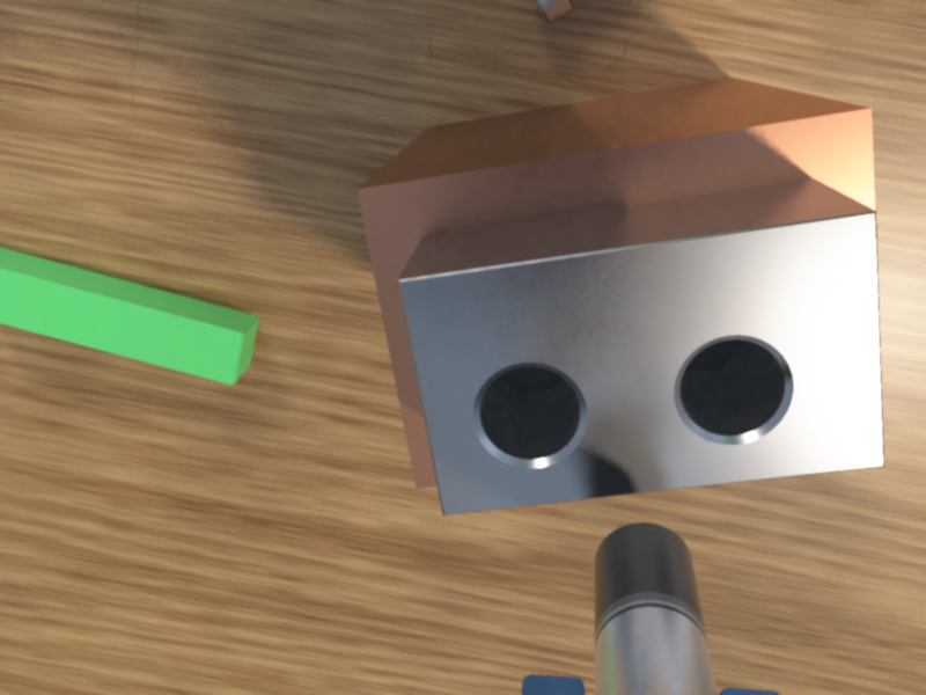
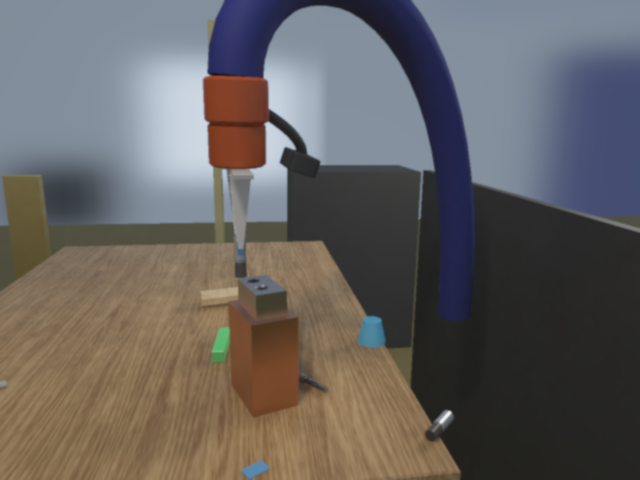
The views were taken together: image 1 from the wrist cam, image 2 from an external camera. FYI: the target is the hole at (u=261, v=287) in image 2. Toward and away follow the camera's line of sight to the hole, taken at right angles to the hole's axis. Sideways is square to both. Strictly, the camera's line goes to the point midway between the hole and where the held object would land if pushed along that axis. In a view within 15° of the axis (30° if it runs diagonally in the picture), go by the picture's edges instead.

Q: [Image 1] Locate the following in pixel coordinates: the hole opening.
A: x=733, y=391
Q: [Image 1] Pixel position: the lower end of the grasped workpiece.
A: x=643, y=564
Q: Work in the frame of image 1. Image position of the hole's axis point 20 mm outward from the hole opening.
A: x=763, y=445
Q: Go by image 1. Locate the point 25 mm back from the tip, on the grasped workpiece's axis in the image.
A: x=653, y=670
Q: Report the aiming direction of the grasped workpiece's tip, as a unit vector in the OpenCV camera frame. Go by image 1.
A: [0.13, -0.31, 0.94]
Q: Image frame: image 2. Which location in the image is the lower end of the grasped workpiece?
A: x=241, y=276
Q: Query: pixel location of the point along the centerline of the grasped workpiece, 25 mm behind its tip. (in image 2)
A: x=240, y=256
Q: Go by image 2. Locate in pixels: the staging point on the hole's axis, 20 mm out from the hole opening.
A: x=261, y=272
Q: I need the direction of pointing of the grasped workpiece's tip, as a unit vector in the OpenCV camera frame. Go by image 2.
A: [0.00, 0.98, 0.18]
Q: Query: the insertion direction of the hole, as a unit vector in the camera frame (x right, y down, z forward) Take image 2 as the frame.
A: [-0.02, 0.97, 0.23]
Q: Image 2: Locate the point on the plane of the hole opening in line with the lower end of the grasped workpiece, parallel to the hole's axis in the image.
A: x=241, y=286
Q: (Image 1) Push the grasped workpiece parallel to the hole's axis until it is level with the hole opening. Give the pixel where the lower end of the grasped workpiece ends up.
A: x=634, y=523
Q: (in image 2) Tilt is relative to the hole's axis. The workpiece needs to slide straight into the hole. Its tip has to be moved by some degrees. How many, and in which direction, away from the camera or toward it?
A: 3 degrees, away from the camera.
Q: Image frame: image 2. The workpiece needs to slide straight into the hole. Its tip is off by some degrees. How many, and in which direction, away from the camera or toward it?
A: 3 degrees, toward the camera.
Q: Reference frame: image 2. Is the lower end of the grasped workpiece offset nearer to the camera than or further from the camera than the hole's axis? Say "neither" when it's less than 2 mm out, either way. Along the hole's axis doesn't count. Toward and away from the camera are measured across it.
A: Further
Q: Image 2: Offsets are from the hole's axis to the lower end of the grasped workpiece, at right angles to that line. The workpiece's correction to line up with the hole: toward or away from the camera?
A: Toward
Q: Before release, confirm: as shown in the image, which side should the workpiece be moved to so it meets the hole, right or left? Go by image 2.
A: Right
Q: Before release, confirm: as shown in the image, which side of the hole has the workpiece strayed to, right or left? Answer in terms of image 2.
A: Left
